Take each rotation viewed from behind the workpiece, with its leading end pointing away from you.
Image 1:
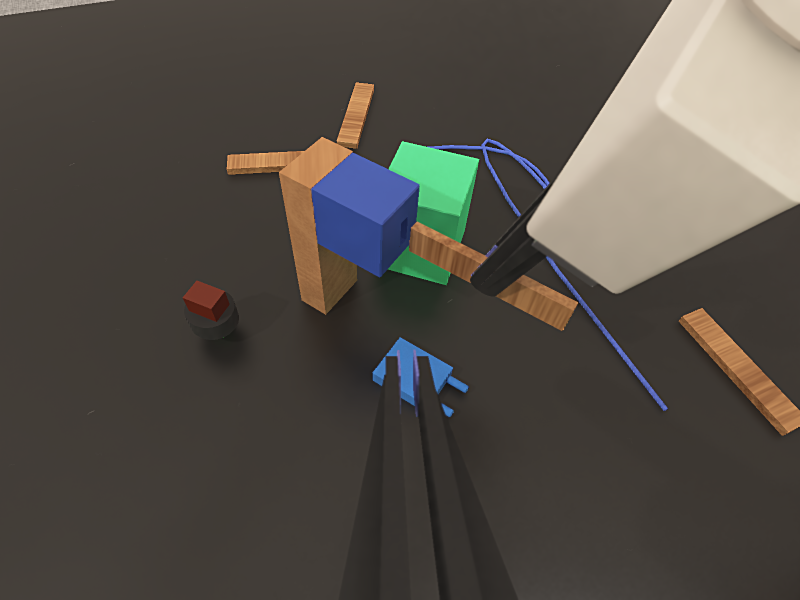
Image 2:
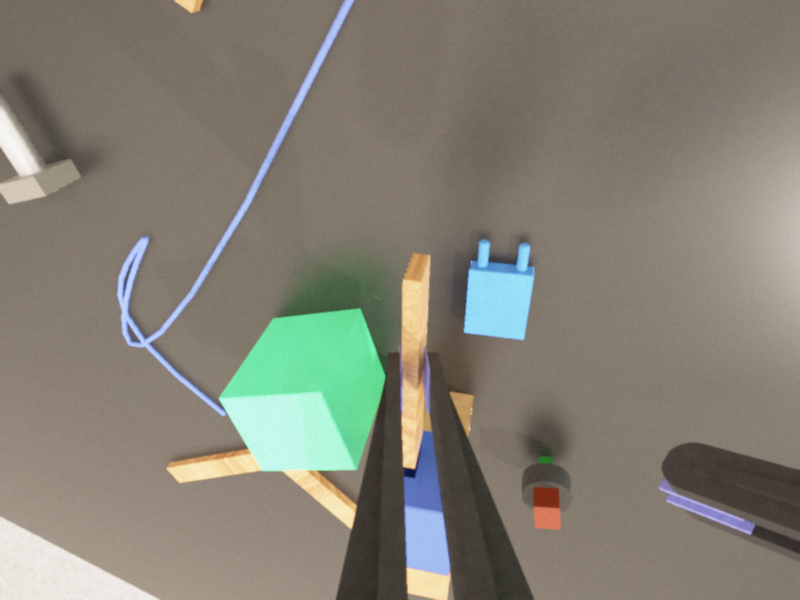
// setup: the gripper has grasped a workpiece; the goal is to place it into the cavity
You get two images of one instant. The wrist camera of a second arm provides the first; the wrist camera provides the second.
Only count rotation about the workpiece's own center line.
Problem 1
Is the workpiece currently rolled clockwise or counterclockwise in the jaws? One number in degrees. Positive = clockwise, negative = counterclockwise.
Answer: +13
